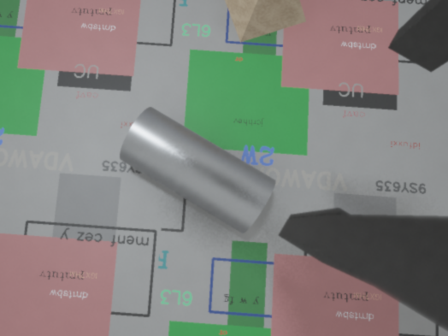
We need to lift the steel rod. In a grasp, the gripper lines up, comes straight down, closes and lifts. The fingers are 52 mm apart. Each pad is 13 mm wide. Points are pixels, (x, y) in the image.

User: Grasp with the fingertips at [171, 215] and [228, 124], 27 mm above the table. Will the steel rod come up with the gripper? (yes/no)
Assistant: no
